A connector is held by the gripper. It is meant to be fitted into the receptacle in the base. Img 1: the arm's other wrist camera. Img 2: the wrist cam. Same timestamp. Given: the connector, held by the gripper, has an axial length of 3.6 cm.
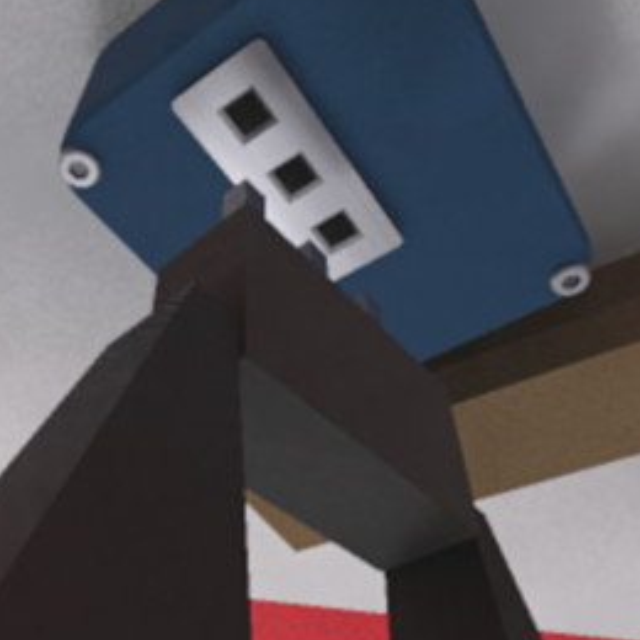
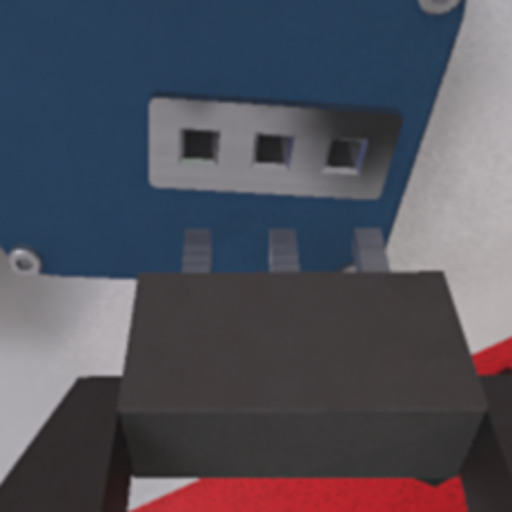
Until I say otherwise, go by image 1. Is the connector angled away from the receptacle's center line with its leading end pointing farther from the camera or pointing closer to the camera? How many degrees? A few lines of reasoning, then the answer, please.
If it were straight, the connector would be seen about 36° from end-on
It's seen about 38° from end-on
Its tail end leans 38 - 36 = 2° farther from the camera, so its leading end points closer to the camera
Final answer: 2° closer

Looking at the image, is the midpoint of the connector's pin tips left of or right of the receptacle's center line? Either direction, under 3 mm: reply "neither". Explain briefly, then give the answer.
Leading end at (307, 254), receptacle at (294, 178)
Gap along the axis ≈ 20.6 mm
Pushed straight in, it lands at (302, 173)
Its miss has a component of 8.1 px right
Scale that way ≈ 6.67 px/mm
Offset = 8.1 / 6.67 = 1.2 mm
Final answer: neither

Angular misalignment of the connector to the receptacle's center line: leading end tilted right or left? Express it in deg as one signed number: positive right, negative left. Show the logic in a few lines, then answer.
Leading end at (307, 254)
30 mm back along its center line: (321, 438)
If it were straight, that would be at (317, 431)
The difference has a component of 4.4 px right
At about 9.94 px/mm, that's 4.4 / 9.94 = 0.4 mm
Its tail end leans asin(0.4 / 30) = 1° that way, so its leading end points left
Final answer: -1

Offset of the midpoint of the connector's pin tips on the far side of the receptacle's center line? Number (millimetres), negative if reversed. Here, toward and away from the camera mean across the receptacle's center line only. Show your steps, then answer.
Image 1: leading end at (307, 254), receptacle at (294, 178)
Image 2: leading end at (281, 238), receptacle at (272, 152)
Let g be the gap along the axis, d the offset away from image 1's camera, and s the offset to the right in image 1
s ≈ 1.2 mm
In image 1 it looks 9.7 mm out along the axis: 0.5 g + 0.86 d - 0.01 s = 9.7
In image 2 it looks 12.0 mm out along the axis: 0.53 g - 0.61 d + 0.59 s = 12.0
Solving: g = 20.6 mm, d = -0.7 mm
Final answer: -0.7
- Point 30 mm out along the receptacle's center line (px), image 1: (300, 306)
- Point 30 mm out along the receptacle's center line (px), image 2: (289, 275)
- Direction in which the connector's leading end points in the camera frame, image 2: [0.01, -0.73, 0.68]
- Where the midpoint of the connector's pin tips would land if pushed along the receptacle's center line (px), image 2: (271, 160)

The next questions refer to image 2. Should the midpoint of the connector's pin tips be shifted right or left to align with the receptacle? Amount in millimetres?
0.4 mm right

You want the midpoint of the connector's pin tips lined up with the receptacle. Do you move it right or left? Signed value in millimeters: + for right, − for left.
0.4

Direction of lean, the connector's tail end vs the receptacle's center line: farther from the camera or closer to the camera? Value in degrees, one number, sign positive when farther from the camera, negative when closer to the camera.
-1

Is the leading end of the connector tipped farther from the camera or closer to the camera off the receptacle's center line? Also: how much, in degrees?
1° farther
